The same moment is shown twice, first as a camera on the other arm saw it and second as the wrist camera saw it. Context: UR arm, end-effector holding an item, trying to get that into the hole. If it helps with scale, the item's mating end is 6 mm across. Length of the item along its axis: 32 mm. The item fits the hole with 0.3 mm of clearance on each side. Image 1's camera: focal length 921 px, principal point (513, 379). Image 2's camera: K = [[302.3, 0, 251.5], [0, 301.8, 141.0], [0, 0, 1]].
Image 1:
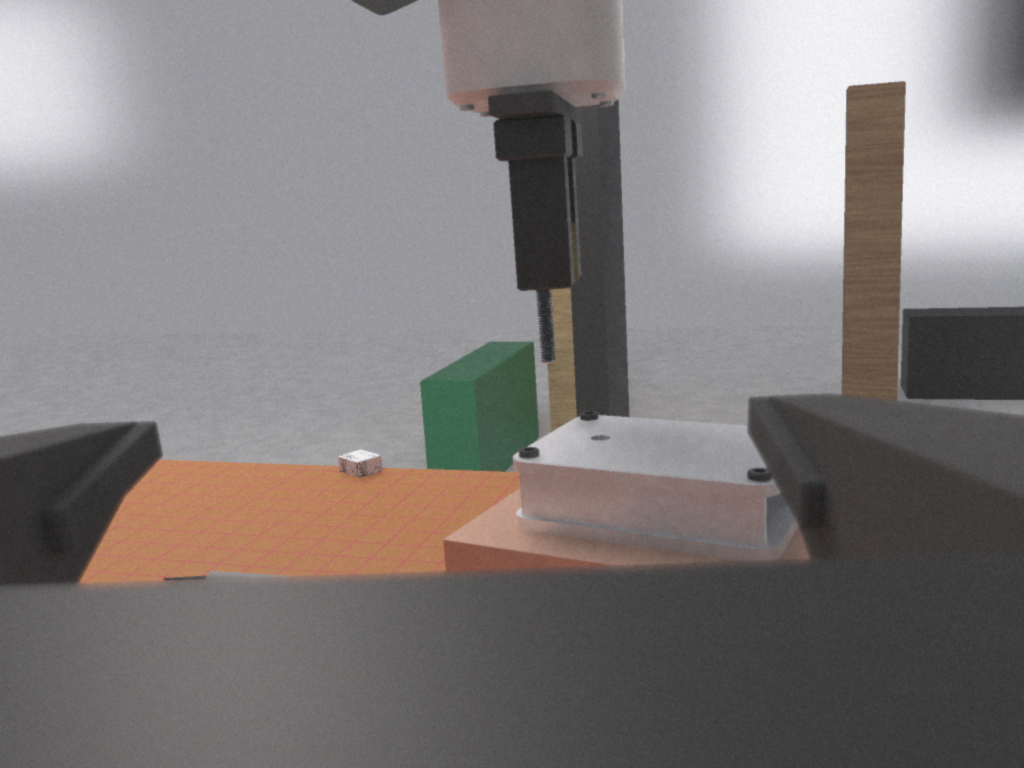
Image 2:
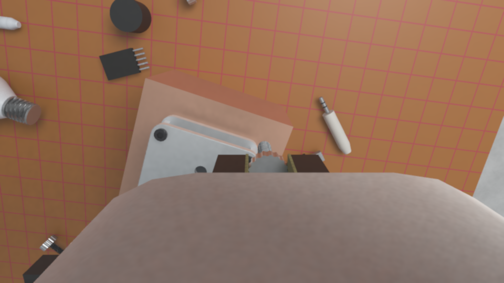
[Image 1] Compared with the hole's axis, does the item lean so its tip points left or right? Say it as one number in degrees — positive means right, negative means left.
+1

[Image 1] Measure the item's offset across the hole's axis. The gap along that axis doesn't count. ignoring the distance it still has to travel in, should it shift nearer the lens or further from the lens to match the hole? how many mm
nearer the lens, 34.9 mm

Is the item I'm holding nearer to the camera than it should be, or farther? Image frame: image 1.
It's farther than it should be.

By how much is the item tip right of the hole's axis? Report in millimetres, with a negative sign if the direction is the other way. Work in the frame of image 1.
-16.5
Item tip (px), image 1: (548, 361)
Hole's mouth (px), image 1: (600, 437)
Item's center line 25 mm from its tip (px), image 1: (543, 292)
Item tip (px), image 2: (264, 147)
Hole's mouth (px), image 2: (200, 171)
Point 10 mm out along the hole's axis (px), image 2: (197, 179)
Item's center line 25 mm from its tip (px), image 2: (267, 167)
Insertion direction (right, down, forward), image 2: [0.00, -0.30, 0.95]
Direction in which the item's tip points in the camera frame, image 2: [-0.01, -0.28, 0.96]
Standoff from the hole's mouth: 19.5 mm
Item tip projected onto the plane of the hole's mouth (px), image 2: (262, 134)
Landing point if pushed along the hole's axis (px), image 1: (551, 413)

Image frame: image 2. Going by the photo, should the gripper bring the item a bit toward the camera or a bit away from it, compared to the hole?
A bit away from the camera, 26.5 mm.
